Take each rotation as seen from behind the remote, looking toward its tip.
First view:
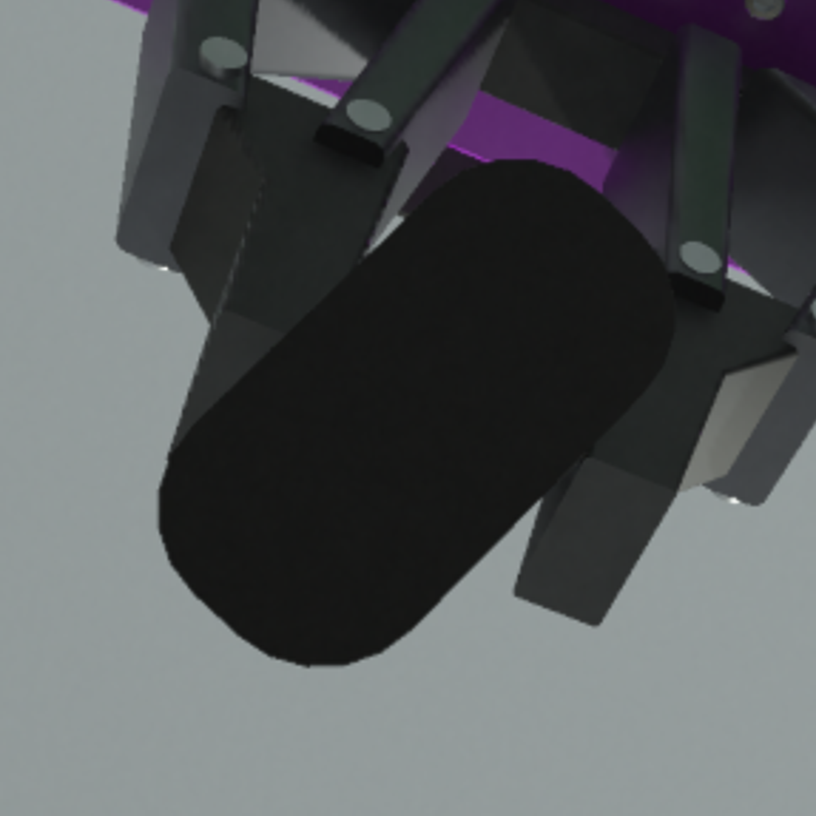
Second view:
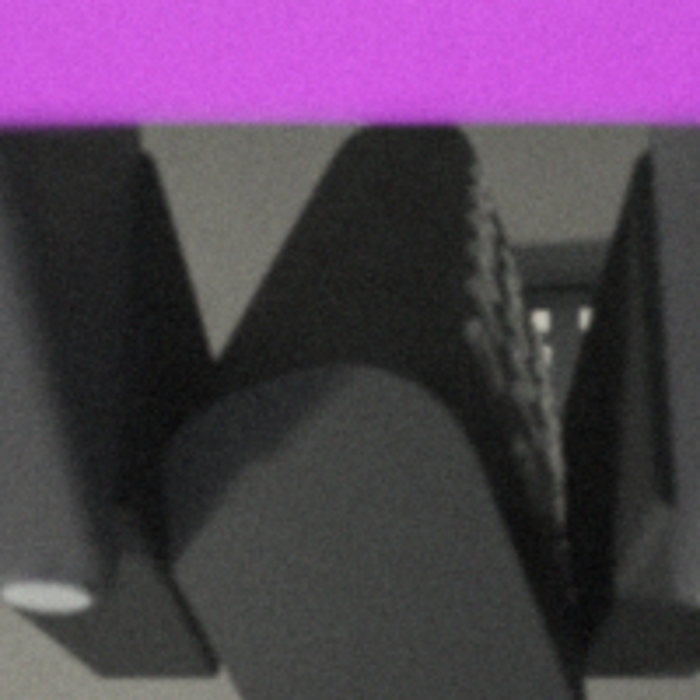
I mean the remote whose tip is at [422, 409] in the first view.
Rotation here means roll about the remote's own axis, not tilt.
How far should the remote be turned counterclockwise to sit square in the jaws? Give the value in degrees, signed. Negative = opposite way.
-22
